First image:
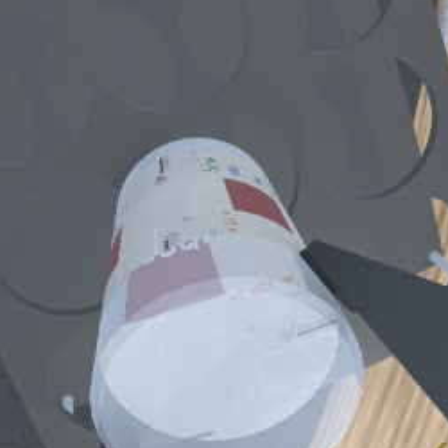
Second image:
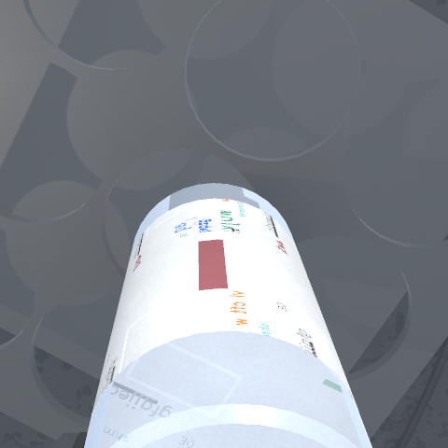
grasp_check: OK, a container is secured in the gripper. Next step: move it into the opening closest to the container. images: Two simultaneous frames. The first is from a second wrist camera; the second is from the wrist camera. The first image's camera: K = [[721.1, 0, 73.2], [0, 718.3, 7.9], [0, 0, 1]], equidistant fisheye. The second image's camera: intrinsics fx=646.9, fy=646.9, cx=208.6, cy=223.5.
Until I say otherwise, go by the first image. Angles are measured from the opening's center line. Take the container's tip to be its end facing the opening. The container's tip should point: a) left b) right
a
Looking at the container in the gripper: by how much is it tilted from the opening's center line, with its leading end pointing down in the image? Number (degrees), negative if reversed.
0
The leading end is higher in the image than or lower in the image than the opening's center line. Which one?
lower
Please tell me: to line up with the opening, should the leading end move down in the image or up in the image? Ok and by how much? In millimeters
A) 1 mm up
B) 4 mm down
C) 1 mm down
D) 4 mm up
D
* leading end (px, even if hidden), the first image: [195, 211]
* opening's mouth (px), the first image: [225, 189]
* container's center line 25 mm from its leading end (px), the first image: [200, 237]
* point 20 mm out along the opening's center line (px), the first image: [237, 206]
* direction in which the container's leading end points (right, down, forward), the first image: [0.10, -0.05, 0.99]
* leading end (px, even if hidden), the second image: [213, 259]
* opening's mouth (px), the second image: [182, 229]
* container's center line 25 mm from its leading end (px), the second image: [215, 292]
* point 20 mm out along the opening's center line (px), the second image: [176, 246]
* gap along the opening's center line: 11 mm
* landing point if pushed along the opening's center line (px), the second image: [215, 248]
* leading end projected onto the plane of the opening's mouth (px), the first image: [190, 202]
